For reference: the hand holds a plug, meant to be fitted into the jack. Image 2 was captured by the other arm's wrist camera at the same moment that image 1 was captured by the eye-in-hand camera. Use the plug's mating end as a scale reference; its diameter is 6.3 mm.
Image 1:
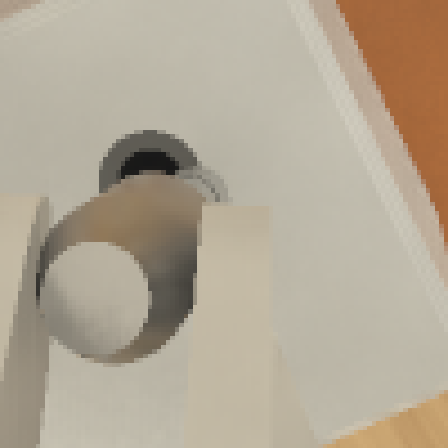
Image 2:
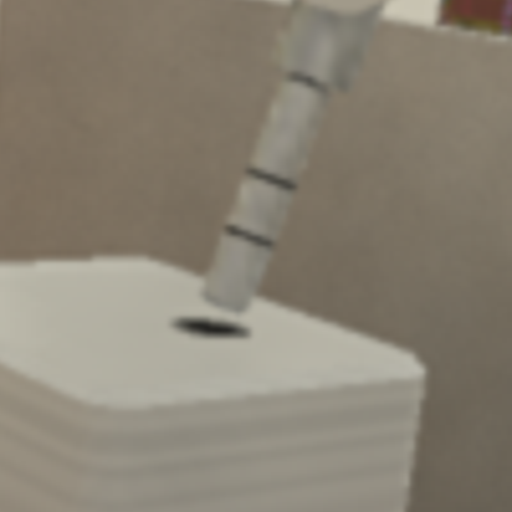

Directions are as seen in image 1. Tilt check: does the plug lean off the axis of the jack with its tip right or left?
Right
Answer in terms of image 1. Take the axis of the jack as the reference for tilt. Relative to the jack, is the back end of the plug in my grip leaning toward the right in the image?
No
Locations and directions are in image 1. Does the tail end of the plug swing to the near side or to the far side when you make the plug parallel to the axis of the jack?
Far side
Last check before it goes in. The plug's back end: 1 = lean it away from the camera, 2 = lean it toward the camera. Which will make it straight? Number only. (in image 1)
1
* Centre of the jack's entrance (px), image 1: (150, 181)
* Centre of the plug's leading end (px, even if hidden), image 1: (198, 199)
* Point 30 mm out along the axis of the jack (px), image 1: (122, 324)
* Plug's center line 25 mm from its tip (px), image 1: (161, 234)
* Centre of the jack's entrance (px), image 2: (211, 328)
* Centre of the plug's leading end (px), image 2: (222, 307)
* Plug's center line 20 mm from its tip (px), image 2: (280, 156)
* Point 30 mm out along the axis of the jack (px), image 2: (239, 93)
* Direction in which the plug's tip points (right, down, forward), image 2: [-0.35, 0.93, 0.10]
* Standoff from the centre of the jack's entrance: 3.9 mm
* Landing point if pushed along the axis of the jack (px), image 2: (218, 337)
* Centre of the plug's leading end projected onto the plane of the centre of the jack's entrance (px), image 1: (199, 184)
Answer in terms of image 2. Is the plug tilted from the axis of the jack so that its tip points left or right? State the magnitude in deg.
Left, 14 degrees
